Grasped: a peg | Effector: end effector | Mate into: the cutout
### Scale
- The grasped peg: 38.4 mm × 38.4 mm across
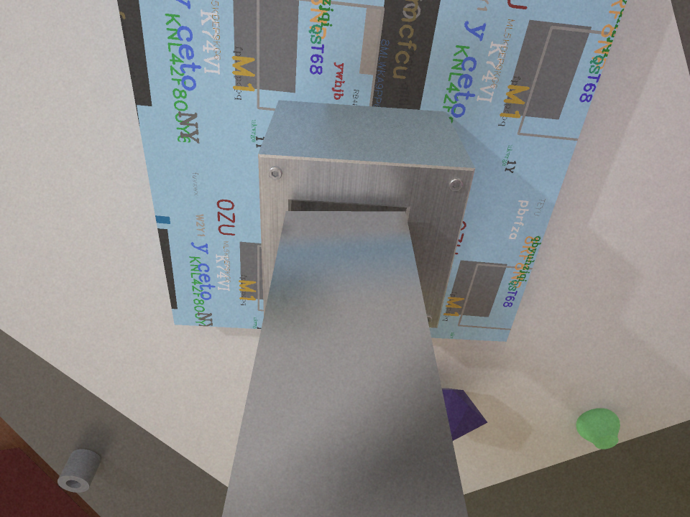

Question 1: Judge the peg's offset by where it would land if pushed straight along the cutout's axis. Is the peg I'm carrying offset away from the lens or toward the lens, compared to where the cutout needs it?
It's offset toward the lens.
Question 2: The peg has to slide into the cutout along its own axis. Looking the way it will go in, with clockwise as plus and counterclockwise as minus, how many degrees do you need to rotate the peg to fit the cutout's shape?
+3.9°
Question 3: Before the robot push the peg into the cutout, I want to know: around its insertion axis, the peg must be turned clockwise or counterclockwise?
Clockwise
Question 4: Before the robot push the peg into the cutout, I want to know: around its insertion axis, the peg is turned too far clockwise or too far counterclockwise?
Too far counterclockwise
